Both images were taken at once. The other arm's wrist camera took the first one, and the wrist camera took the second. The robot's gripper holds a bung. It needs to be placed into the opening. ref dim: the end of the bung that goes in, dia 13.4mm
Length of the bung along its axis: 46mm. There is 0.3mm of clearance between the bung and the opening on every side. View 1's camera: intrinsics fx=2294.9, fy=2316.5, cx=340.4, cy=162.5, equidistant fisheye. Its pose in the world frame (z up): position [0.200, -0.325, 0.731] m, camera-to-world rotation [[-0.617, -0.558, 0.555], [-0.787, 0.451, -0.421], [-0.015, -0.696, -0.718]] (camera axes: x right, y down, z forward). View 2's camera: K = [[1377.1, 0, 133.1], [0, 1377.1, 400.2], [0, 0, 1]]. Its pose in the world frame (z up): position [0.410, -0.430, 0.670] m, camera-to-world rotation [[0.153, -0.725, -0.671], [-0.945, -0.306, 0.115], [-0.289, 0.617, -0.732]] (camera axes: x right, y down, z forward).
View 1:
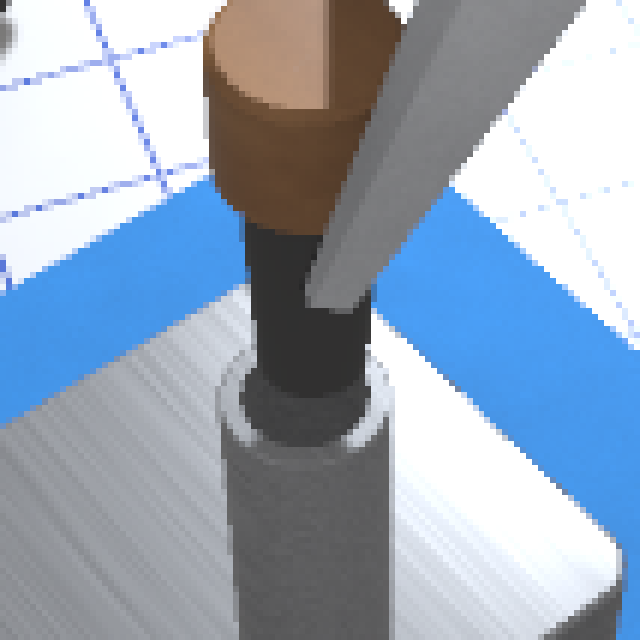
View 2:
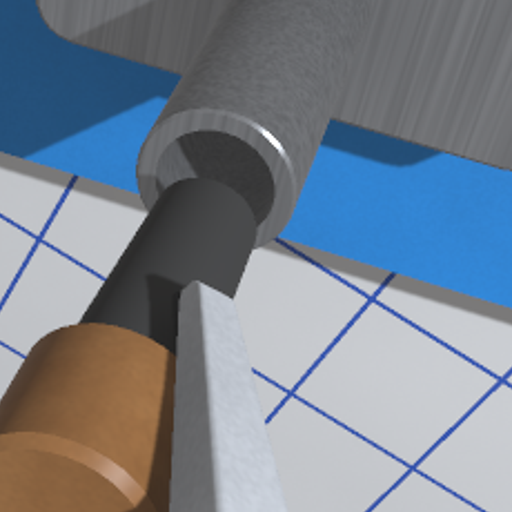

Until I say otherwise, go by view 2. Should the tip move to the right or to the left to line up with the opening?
Left
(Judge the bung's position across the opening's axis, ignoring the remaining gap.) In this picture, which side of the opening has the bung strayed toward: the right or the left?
It has strayed toward the right.
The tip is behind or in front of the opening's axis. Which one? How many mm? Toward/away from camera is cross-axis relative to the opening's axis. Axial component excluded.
Behind, 0.4 mm
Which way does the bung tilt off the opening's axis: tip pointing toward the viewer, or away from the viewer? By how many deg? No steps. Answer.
Toward, 3 degrees
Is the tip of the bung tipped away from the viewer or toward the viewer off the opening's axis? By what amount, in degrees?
Toward, 3 degrees
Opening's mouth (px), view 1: (305, 395)
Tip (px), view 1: (312, 353)
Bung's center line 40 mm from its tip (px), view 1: (307, 88)
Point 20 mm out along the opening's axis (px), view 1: (299, 270)
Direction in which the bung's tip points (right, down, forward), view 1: [0.00, 0.66, 0.75]
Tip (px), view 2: (205, 223)
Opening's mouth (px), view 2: (214, 185)
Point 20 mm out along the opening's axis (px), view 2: (166, 283)
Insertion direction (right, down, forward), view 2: [0.29, -0.62, 0.73]
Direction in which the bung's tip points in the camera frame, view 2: [0.31, -0.64, 0.70]
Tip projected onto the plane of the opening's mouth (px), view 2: (220, 191)
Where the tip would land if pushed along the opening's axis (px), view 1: (314, 394)
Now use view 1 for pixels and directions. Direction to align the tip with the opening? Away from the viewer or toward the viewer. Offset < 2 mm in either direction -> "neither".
neither
